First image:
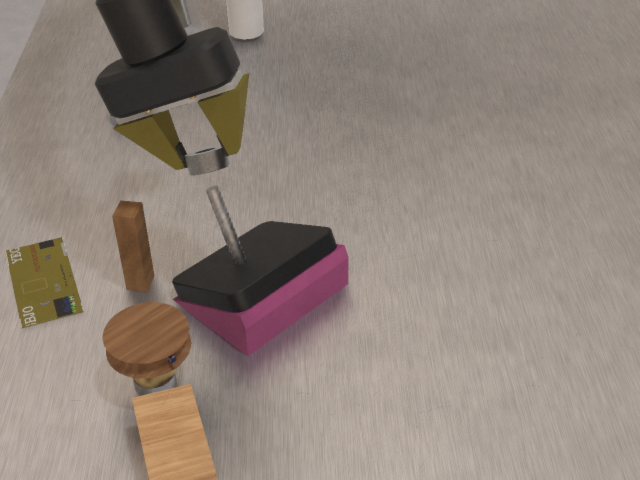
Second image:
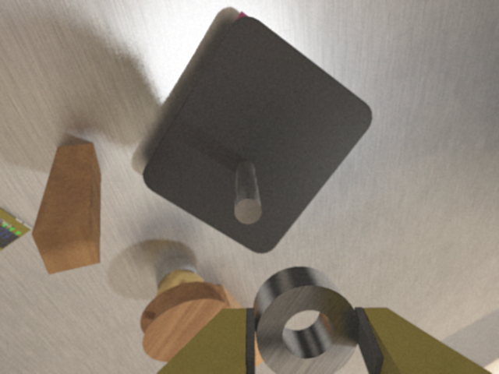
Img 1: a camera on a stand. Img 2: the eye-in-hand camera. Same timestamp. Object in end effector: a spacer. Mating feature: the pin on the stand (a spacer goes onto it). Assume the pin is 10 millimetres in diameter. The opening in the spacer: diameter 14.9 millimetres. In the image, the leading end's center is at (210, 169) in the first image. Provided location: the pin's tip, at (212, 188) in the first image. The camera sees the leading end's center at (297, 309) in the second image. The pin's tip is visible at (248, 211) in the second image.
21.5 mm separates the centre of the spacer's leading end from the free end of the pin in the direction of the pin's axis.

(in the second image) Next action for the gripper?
Swing the spacer's tail end 4 degrees left and 9 degrees farther from the camera, pivoting on its leading end. Shift the spacer 10.8 mm left and 28.1 mm closer to the camera. Then push it straight on.
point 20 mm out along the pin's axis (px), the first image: (202, 163)
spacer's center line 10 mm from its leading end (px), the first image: (206, 156)
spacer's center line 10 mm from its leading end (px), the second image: (305, 326)
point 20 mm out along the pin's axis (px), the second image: (249, 236)
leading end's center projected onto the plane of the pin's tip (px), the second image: (288, 272)
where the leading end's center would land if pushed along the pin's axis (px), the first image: (220, 197)
